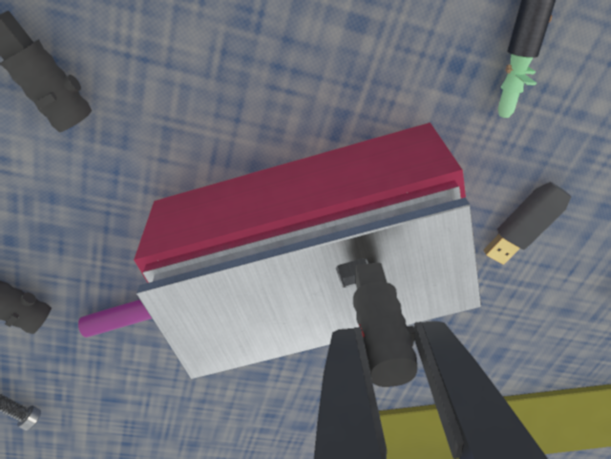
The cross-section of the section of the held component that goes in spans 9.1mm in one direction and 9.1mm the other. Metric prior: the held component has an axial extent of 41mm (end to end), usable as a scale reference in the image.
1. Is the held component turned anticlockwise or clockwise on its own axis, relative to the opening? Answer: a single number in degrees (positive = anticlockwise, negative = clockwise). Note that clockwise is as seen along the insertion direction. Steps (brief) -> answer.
Across its tip, its midline runs from [355, 273] to [380, 271]
Matched to the opening, that would run from [356, 275] to [380, 269]
So it's rolled about 13° clockwise
So: -13

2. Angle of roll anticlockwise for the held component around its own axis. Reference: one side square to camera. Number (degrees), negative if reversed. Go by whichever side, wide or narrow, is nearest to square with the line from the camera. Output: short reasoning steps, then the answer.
Across its tip, its midline runs from [355, 273] to [380, 271]
Square to the camera, that would run from [356, 275] to [380, 269]
So it's rolled about 12° clockwise
So: -12

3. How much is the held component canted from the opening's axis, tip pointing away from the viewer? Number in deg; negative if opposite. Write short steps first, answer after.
If it were straight, the held component would be seen about 41° from end-on
It's seen about 47° from end-on
Its tail end leans 47 - 41 = 6° away from the viewer, so its tip points toward the viewer
So: -6

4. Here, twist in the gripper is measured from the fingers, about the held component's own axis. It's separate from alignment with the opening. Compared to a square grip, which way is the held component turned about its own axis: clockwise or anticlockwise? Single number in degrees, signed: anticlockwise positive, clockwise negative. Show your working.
Across its tip, its midline runs from [355, 273] to [380, 271]
Square in the fingers, that would run from [355, 273] to [380, 271]
So it's rolled about 0°
So: 0

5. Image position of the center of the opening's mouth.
[354, 273]

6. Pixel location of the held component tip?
[368, 272]

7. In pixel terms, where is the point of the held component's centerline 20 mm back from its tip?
[379, 317]

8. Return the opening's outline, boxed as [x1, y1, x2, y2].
[336, 258, 371, 287]

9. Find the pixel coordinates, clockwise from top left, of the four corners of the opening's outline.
[336, 266], [365, 258], [371, 280], [343, 287]

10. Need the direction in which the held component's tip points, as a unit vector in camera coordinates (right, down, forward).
[-0.10, -0.65, 0.76]

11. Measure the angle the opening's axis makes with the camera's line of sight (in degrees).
40

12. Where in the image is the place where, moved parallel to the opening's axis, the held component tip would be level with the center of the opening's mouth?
[367, 270]

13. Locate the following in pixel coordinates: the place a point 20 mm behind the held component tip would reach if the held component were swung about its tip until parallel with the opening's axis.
[378, 312]
